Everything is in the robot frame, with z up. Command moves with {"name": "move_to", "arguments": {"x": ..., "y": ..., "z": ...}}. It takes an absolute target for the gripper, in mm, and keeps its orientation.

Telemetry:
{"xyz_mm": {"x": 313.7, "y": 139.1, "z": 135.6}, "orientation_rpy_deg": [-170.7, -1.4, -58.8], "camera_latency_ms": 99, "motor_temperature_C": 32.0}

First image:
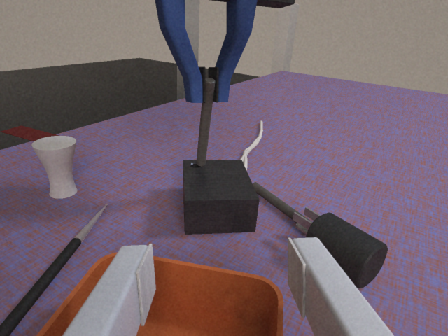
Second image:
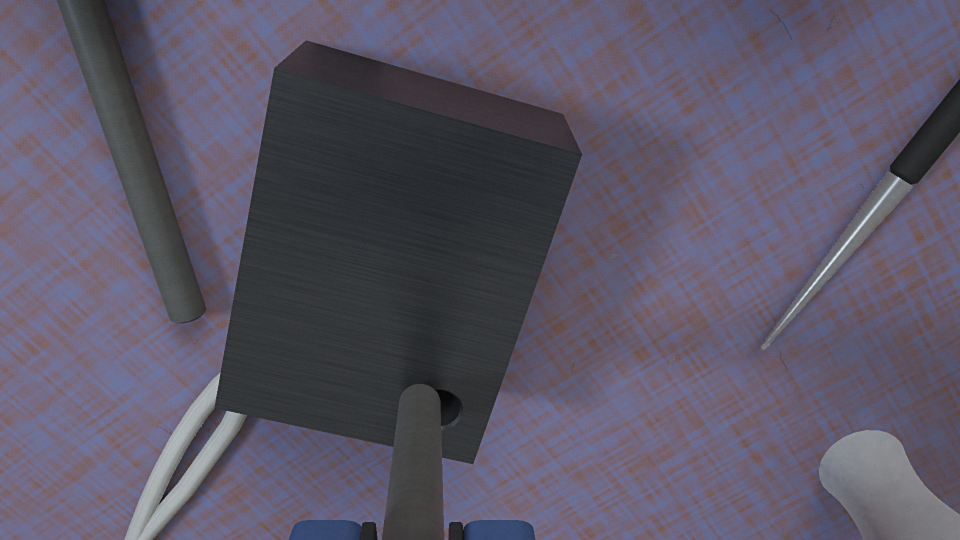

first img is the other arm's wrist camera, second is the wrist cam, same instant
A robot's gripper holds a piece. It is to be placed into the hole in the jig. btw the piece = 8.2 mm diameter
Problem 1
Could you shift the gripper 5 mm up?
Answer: {"name": "move_to", "arguments": {"x": 313.7, "y": 139.1, "z": 140.6}}
